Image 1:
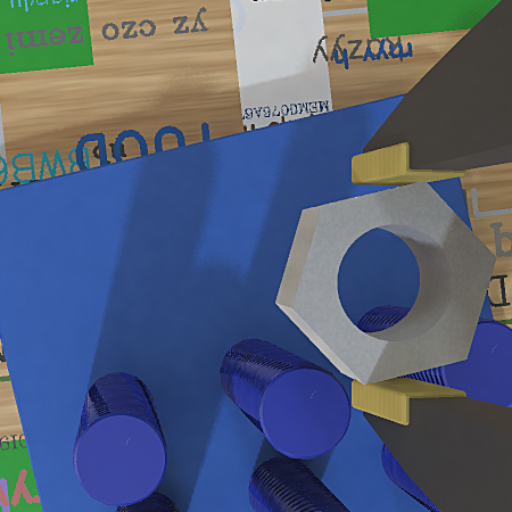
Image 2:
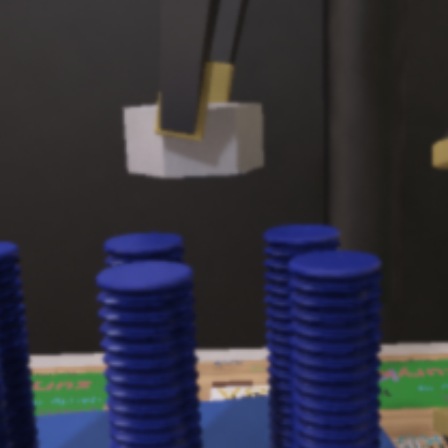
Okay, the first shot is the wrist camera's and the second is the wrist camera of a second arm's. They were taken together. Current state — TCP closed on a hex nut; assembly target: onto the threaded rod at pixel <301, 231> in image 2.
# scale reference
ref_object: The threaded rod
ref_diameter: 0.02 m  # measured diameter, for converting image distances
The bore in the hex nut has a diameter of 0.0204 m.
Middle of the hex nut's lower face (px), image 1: (367, 279)
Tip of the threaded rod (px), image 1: (487, 366)
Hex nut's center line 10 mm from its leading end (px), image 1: (383, 281)
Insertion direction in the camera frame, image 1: [-0.05, 0.00, 1.00]
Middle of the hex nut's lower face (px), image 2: (196, 169)
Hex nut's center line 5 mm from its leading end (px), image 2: (195, 151)
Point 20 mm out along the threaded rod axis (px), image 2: (300, 151)
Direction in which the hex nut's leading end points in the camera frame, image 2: [0.03, 0.97, 0.25]
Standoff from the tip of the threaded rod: 14 mm
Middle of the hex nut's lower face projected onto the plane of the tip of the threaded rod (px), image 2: (199, 220)
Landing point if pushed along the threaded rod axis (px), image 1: (349, 278)
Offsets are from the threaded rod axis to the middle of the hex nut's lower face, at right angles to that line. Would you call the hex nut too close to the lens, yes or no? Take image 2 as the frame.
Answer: No
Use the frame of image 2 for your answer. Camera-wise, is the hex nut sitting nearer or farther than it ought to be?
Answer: farther
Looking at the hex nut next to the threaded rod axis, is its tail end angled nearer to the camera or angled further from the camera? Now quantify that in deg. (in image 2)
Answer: 0.9 degrees nearer
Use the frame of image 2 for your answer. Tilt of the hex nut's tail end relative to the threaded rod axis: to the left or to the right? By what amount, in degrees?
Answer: 0.1 degrees left
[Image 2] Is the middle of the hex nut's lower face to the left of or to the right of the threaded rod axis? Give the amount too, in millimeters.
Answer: 27 mm left
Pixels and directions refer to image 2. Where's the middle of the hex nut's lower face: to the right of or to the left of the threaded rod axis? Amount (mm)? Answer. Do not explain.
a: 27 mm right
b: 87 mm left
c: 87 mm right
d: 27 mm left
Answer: d
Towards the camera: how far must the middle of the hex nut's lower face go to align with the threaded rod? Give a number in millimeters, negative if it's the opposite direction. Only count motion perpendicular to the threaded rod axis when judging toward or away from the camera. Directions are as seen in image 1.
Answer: -32
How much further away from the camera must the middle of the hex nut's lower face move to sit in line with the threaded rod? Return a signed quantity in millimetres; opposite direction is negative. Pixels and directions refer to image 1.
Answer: 32
